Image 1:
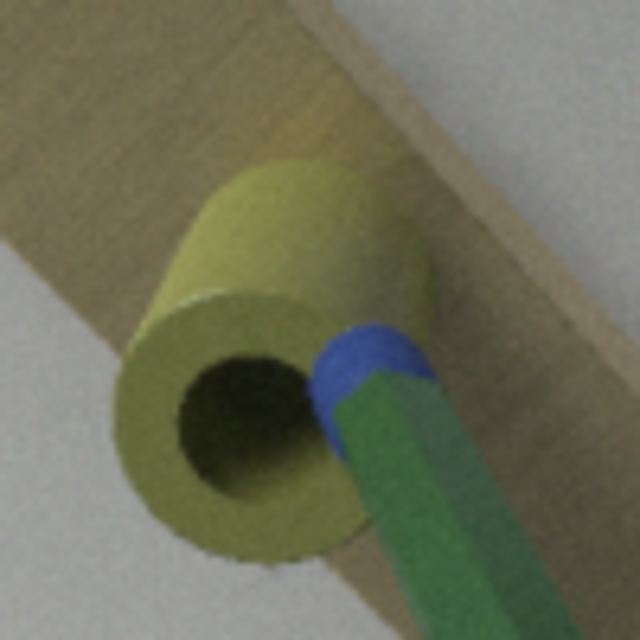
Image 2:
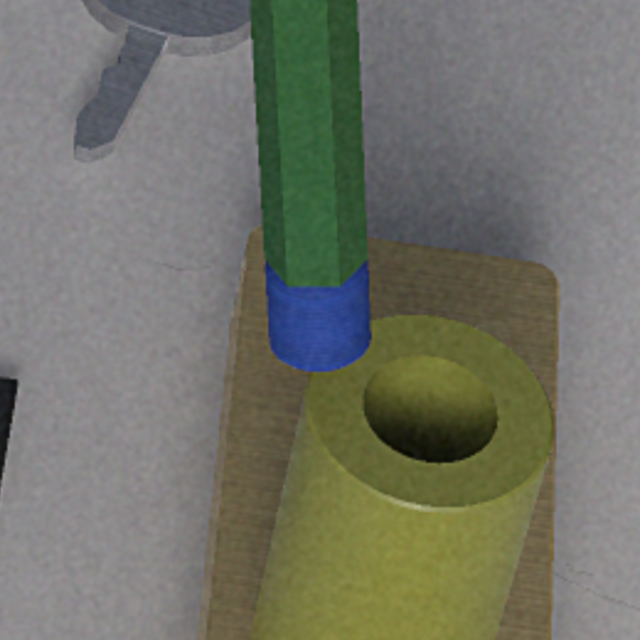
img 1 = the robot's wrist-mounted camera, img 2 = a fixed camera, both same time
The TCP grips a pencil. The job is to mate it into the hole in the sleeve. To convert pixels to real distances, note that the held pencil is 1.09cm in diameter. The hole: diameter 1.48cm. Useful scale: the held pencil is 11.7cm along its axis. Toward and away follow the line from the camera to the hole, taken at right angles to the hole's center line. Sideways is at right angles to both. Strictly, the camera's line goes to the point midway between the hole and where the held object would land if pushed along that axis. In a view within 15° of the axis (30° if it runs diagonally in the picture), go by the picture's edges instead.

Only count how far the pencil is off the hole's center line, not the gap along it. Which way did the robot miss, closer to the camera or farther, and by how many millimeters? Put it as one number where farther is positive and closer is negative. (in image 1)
-10.1 mm
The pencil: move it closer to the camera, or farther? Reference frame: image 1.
Farther
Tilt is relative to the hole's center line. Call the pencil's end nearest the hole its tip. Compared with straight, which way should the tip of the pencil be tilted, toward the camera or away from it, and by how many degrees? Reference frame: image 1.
Toward the camera, 5°
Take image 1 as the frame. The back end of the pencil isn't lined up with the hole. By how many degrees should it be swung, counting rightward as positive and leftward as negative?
-14°
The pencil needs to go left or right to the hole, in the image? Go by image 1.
Left
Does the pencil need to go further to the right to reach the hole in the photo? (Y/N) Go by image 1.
N
